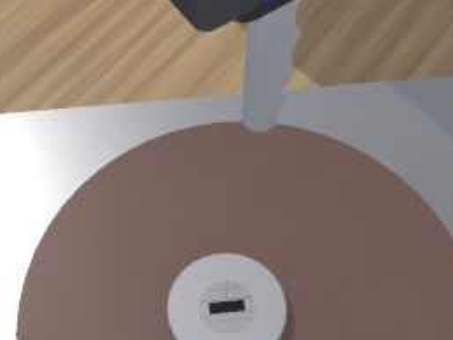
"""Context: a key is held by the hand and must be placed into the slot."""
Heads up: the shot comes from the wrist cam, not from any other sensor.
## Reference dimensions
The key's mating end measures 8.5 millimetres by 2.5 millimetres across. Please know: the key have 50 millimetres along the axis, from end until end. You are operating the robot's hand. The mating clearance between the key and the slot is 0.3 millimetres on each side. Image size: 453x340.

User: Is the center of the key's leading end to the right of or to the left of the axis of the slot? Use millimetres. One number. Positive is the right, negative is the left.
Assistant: 4
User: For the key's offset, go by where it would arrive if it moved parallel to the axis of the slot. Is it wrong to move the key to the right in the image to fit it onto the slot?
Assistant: Yes
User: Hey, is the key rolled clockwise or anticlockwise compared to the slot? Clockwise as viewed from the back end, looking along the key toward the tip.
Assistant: Anticlockwise
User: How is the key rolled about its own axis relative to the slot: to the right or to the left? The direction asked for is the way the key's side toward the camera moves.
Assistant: Right
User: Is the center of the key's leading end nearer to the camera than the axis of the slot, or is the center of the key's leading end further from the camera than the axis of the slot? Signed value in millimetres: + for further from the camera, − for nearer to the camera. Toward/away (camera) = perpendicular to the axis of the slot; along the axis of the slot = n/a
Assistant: 0
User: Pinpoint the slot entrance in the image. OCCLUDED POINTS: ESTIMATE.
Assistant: (226, 306)
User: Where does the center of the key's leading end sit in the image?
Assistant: (265, 123)
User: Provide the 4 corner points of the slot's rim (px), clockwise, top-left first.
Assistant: (208, 303), (243, 299), (245, 310), (209, 314)
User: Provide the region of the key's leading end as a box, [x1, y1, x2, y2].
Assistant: [254, 115, 275, 132]
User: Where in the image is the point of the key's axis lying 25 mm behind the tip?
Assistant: (276, 22)
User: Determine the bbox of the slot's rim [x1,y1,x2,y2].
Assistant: [208, 299, 245, 314]
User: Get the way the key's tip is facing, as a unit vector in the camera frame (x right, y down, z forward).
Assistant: [0.01, 0.53, 0.85]
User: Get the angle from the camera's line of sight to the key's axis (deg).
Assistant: 35 degrees
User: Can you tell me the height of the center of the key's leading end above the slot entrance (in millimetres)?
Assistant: 82 mm
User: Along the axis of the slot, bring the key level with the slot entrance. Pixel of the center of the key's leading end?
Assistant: (243, 308)
